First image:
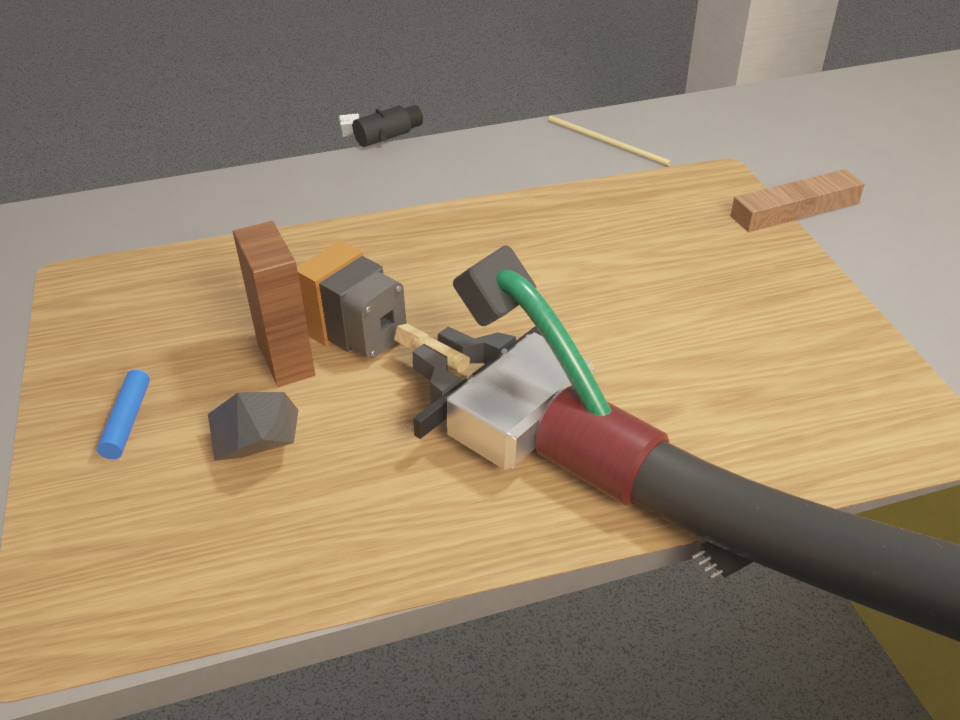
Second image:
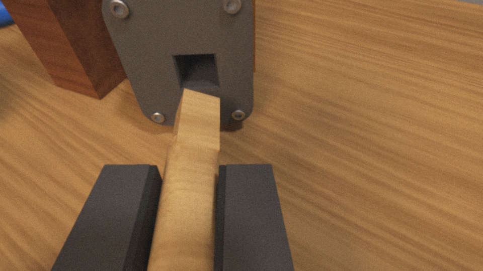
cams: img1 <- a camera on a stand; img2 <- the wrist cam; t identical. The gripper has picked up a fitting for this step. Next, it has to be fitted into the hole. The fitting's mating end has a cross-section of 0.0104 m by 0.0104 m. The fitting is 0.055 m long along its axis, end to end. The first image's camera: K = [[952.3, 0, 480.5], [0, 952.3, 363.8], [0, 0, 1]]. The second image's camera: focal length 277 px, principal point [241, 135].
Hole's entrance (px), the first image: [387, 321]
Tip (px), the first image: [400, 331]
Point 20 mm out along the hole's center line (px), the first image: [408, 333]
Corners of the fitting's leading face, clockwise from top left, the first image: [397, 326], [406, 323], [403, 336], [394, 339]
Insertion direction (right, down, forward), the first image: [-0.76, -0.43, 0.48]
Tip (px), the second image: [197, 105]
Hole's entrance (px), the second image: [197, 72]
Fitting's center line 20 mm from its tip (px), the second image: [192, 159]
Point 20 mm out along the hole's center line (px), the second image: [189, 117]
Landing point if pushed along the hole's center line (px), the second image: [200, 82]
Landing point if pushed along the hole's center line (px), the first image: [388, 324]

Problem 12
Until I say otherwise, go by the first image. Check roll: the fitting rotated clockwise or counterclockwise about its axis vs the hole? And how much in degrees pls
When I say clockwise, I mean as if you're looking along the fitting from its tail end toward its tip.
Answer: Clockwise, 24°

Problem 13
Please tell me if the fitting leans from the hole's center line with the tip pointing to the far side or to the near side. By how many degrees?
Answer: Near side, 1°

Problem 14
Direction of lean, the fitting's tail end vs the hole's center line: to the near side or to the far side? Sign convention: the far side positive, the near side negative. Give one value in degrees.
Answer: 1

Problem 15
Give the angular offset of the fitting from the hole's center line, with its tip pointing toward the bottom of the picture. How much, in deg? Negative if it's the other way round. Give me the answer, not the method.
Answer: 2

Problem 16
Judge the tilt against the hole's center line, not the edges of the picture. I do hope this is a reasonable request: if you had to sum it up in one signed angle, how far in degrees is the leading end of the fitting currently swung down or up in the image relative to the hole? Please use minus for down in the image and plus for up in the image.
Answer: -2°

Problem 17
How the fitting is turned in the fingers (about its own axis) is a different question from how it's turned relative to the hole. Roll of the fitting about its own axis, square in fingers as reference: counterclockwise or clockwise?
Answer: Clockwise

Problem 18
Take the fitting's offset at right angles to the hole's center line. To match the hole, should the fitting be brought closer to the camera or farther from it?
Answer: Closer

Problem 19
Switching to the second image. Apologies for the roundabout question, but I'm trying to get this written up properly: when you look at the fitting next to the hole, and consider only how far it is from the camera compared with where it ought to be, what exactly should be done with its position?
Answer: Move it closer to the camera

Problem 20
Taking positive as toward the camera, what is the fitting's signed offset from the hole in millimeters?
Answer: -4 mm
